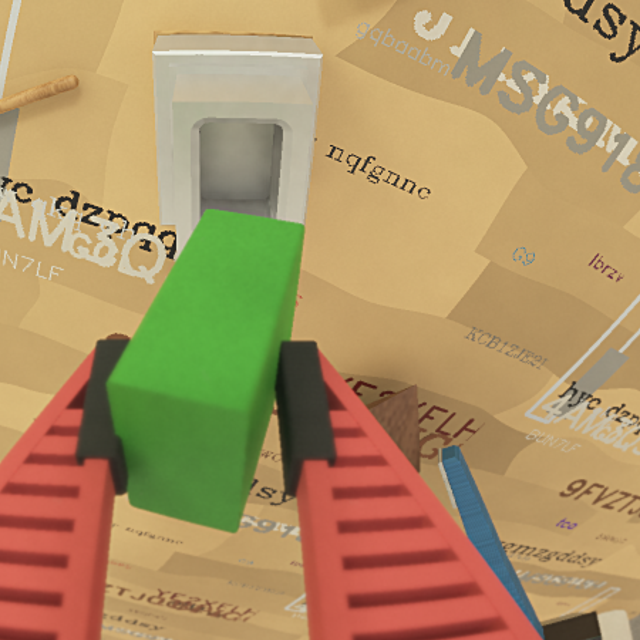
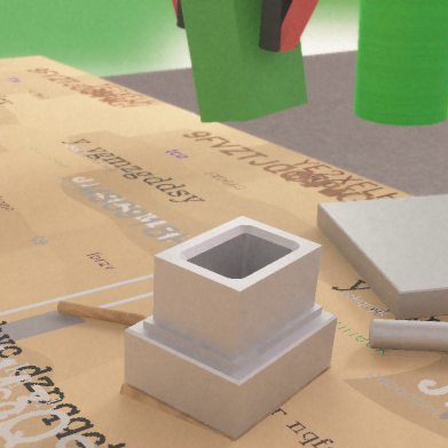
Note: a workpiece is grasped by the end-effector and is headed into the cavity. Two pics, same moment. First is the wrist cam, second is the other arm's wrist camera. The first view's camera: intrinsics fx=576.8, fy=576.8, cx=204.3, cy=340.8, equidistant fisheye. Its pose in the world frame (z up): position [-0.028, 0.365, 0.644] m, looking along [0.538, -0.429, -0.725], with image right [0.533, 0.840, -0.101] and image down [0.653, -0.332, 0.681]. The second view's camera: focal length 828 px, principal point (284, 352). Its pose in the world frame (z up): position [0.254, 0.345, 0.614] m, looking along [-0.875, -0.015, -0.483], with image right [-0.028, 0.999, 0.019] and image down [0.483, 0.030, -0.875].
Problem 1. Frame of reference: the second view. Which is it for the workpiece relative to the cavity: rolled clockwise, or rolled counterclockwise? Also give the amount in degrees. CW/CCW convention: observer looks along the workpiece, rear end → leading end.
0°

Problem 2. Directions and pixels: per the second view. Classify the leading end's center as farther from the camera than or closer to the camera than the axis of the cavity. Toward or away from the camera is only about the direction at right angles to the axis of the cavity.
Farther

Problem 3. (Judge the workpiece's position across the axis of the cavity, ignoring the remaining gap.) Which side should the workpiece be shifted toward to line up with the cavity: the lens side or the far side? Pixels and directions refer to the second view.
the lens side

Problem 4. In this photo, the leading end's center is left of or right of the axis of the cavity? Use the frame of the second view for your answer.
Right

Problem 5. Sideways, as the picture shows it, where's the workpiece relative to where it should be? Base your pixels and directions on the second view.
Too far right

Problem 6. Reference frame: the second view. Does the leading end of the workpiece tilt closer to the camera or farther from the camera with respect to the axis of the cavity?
Closer
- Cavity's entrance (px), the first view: (240, 185)
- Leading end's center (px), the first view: (250, 284)
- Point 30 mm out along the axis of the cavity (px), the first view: (246, 257)
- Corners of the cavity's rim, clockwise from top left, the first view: (199, 125), (284, 127), (275, 240), (199, 239)
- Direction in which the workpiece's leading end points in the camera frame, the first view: [0.28, -0.66, 0.70]
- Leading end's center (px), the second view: (255, 112)
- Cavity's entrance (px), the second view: (241, 250)
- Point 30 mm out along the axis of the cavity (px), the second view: (248, 152)
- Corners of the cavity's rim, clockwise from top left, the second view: (183, 255), (245, 226), (295, 245), (235, 277)
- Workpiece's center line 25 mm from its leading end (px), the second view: (242, 14)
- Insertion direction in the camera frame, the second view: [-0.10, 0.84, 0.53]
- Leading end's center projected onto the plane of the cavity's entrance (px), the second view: (244, 248)
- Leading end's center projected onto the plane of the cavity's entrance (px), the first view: (240, 178)

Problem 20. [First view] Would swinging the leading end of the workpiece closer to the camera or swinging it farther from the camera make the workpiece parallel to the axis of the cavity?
Closer
